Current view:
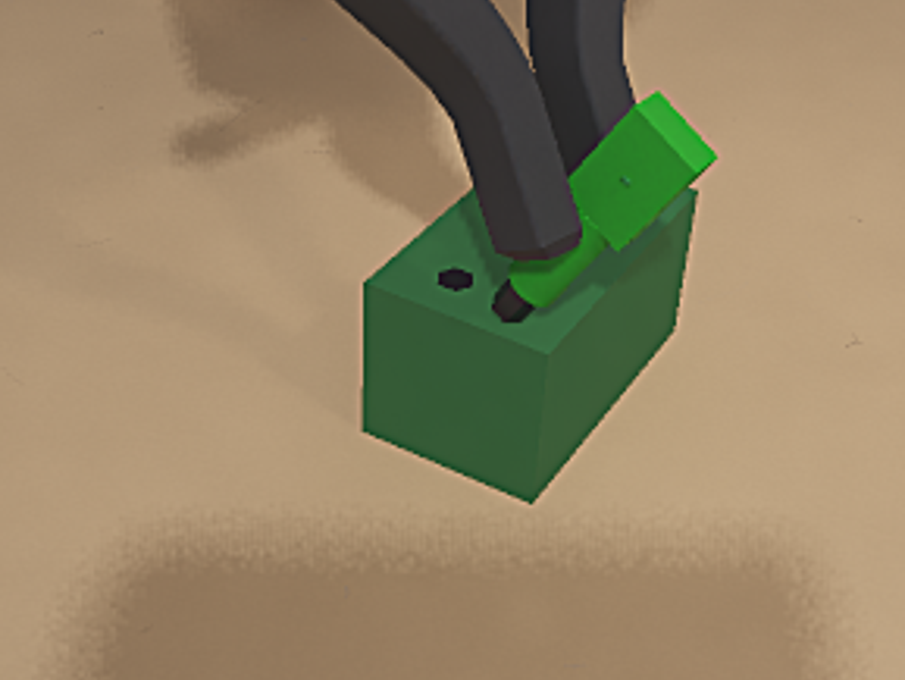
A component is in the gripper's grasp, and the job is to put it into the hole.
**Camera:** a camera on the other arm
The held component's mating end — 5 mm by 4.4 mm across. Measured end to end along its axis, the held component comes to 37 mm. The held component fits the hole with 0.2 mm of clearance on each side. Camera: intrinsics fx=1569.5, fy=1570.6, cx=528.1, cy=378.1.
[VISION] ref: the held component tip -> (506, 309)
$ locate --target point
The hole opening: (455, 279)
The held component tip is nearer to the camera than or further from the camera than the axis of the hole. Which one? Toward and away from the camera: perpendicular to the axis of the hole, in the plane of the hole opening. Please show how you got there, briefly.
Tip at (506, 309), hole at (455, 279)
Gap along the axis ≈ 1.4 mm
Pushed straight in, it lands at (506, 317)
Its miss has a component of 34.7 px nearer to the camera
Scale that way ≈ 4.52 px/mm
Offset = 34.7 / 4.52 = 7.7 mm
So: nearer
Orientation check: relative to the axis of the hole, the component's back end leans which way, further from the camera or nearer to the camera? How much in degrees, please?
14° nearer
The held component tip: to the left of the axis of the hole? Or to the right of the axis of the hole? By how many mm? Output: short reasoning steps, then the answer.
Tip at (506, 309), hole at (455, 279)
Gap along the axis ≈ 1.4 mm
Pushed straight in, it lands at (506, 317)
Its miss has a component of 53.0 px to the right
Scale that way ≈ 7.72 px/mm
Offset = 53.0 / 7.72 = 6.9 mm
So: 6.9 mm right
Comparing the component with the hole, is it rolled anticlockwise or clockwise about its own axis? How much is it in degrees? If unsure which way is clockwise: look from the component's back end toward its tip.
Can't tell exactly from this view: probably between 14° clockwise and 20° anticlockwise. A closer look or another angle would help.
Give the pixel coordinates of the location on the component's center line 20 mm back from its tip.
(592, 219)
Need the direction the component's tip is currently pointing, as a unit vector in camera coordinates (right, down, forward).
[-0.52, 0.50, 0.69]
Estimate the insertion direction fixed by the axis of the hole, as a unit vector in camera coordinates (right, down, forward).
[-0.08, 0.78, 0.62]
